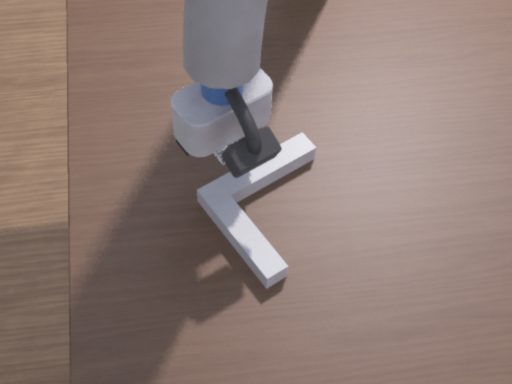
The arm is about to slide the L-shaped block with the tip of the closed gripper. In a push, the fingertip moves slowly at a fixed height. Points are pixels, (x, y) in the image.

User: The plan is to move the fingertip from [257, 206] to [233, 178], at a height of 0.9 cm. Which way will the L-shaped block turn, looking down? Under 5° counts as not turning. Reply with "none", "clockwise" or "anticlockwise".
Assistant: none
